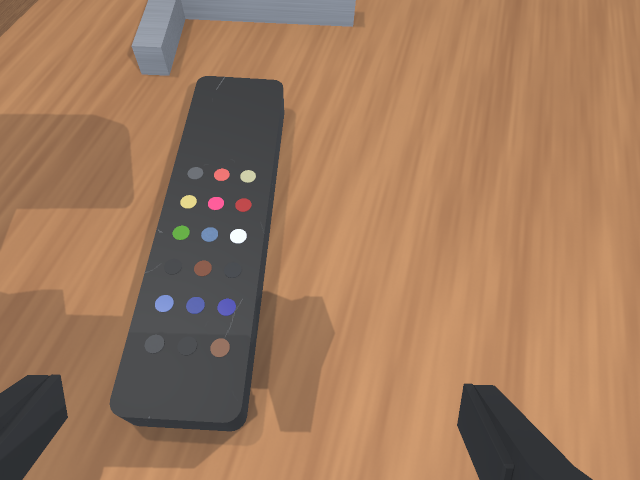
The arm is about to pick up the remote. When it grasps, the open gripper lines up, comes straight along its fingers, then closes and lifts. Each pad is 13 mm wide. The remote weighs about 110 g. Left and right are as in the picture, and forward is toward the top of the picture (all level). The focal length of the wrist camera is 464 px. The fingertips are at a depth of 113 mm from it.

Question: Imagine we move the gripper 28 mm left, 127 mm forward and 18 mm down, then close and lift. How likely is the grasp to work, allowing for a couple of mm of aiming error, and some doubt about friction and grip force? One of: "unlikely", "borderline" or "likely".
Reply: unlikely
